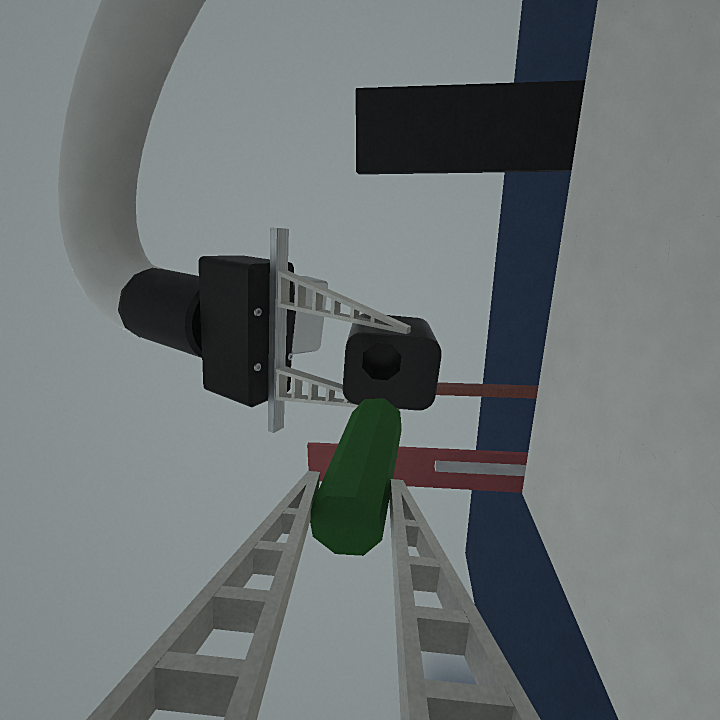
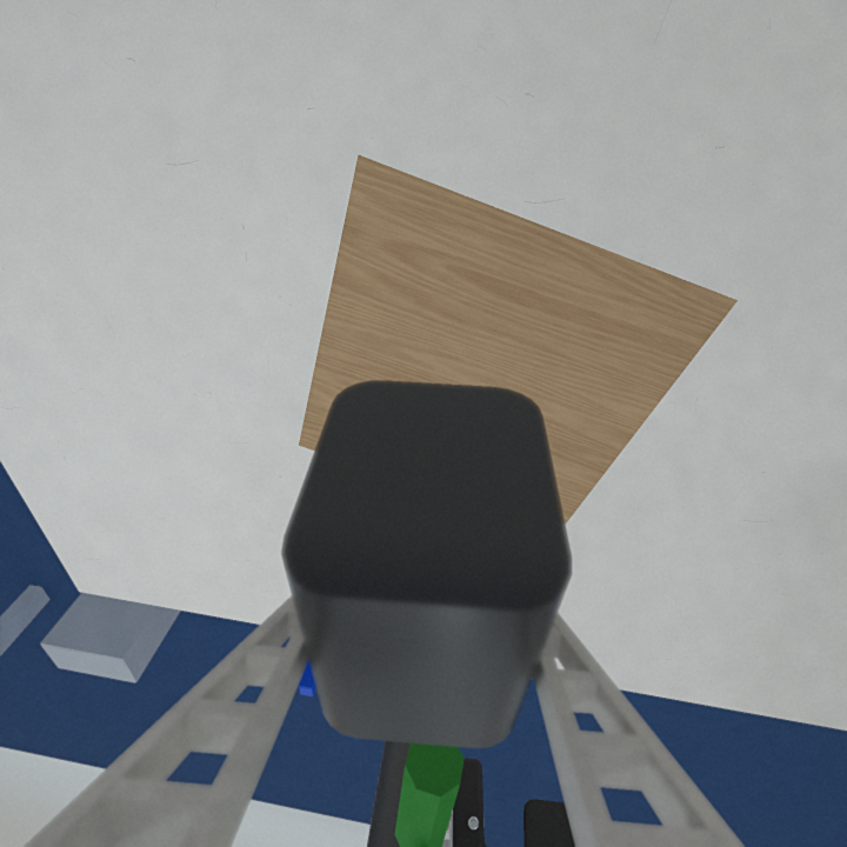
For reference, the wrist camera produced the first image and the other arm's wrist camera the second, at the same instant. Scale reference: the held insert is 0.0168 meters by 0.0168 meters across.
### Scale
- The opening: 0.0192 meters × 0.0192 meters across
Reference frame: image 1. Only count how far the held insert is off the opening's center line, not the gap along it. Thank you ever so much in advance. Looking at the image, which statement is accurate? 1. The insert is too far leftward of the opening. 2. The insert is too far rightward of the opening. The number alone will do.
1

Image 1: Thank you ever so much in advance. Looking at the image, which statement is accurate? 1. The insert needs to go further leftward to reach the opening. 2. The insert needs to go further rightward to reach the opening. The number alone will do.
2

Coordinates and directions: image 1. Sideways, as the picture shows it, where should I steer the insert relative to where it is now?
Further right

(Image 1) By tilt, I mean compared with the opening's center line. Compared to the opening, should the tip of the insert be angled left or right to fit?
Left.

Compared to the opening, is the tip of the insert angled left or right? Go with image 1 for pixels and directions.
Right.

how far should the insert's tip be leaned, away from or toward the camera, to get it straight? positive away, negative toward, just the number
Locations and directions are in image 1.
+2.6°
